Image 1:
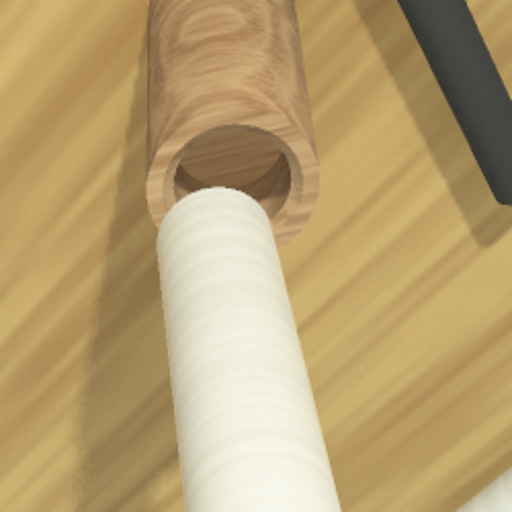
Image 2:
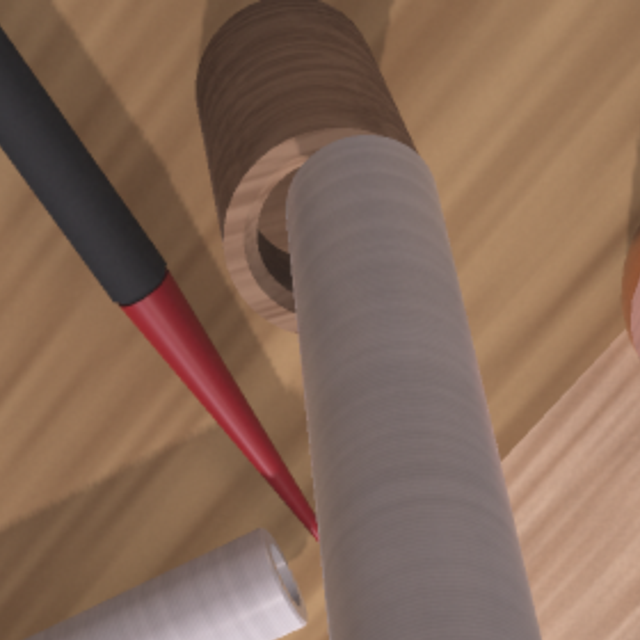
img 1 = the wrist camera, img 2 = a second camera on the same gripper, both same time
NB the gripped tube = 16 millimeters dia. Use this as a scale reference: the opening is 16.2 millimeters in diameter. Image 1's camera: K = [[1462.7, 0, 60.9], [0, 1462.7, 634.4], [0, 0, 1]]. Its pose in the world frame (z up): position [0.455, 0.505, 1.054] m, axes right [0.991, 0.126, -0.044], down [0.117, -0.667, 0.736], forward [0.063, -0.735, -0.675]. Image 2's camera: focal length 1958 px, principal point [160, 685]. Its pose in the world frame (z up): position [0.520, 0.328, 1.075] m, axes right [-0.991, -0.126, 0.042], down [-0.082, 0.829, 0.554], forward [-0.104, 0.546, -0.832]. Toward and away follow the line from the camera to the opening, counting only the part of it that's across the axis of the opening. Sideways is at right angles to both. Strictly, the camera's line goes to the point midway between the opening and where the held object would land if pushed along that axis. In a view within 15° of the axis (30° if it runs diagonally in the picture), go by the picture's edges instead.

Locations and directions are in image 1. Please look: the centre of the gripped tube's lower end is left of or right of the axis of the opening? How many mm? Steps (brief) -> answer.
Tip at [214, 242], opening at [232, 189]
Gap along the axis ≈ 5.2 mm
Pushed straight in, it lands at [213, 222]
Its miss has a component of 20.9 px left
Scale that way ≈ 7.26 px/mm
Offset = 20.9 / 7.26 = 2.9 mm
Answer: Left, 2.9 mm
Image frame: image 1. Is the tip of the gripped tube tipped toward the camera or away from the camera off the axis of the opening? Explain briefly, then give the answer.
If it were straight, the gripped tube would be seen about 33° from end-on
It's seen about 26° from end-on
Its tail end leans 33 - 26 = 7° toward the camera, so its tip points away from the camera
Answer: Away
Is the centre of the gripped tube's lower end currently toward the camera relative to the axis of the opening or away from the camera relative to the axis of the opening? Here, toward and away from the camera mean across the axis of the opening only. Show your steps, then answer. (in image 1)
Image 1: tip at [214, 242], opening at [232, 189]
Image 2: tip at [361, 206], opening at [332, 235]
Let g be the gap along the axis, d the offset away from image 1's camera, and s the offset to the right in image 1
s ≈ -2.9 mm
In image 1 it looks 6.8 mm out along the axis: 0.51 g + 0.86 d + 0.01 s = 6.8
In image 2 it looks -1.9 mm out along the axis: 0.37 g - 0.91 d - 0.19 s = -1.9
Solving: g = 5.2 mm, d = 4.8 mm
Answer: Away
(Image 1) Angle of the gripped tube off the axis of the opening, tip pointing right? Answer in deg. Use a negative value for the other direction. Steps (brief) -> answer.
Tip at [214, 242]
50 mm back along its center line: [249, 442]
If it were straight, that would be at [226, 484]
The difference has a component of 25.7 px right
At about 8.89 px/mm, that's 25.7 / 8.89 = 2.9 mm
Its tail end leans asin(2.9 / 50) = 3° that way, so its tip points left
Answer: -3
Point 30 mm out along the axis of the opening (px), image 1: [241, 318]
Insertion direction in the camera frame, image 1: [0.04, -0.74, 0.68]
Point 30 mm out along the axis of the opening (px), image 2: [368, 349]
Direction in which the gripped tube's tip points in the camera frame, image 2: [0.00, -0.65, 0.76]
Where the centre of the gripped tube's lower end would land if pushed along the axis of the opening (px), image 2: [355, 189]
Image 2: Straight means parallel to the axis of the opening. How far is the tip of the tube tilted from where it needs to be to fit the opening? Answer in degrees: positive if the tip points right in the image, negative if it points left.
+5°
